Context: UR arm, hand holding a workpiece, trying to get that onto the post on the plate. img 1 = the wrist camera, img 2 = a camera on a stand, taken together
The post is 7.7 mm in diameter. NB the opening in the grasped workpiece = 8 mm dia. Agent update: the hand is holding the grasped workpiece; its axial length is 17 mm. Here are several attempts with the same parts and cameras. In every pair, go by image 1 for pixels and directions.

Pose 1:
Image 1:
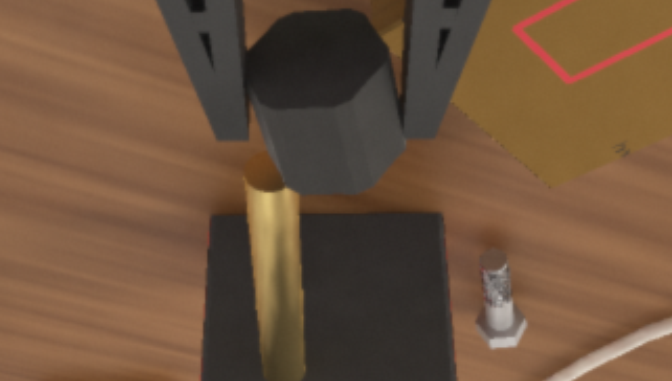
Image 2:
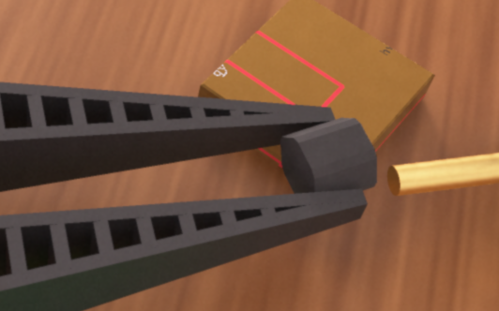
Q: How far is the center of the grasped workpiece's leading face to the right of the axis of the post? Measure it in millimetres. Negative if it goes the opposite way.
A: 9.6
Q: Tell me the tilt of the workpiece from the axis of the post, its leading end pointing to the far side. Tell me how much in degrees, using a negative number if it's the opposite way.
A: -4

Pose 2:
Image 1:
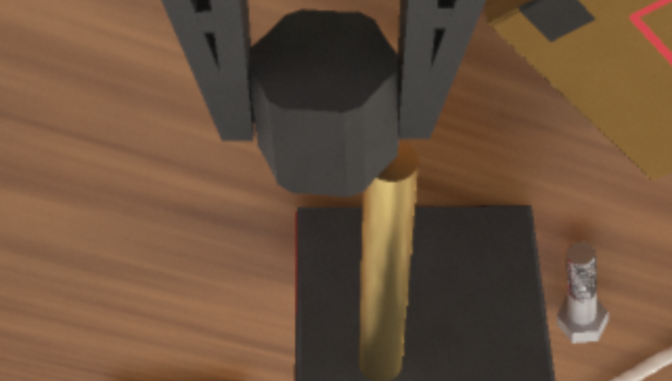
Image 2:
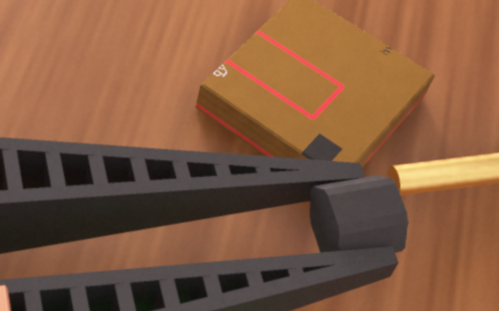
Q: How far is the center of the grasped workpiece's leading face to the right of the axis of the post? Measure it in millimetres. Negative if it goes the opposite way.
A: -8.9
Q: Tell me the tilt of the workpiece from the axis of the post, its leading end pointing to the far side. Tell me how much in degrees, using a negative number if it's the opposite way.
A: -2

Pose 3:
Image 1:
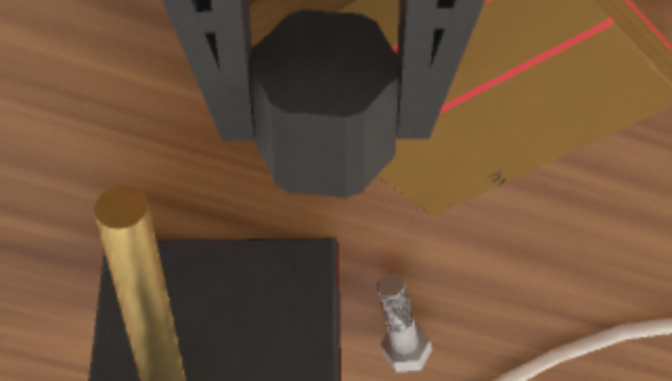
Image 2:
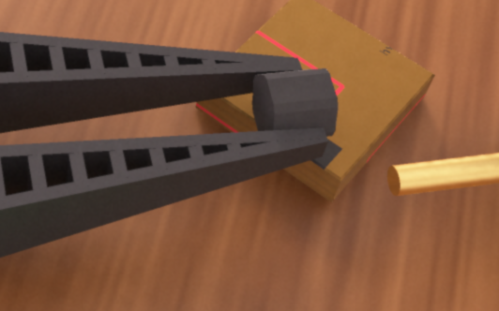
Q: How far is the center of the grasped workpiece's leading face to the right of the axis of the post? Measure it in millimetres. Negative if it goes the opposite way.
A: 29.8
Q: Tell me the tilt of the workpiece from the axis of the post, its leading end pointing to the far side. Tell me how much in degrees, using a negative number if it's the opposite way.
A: 0
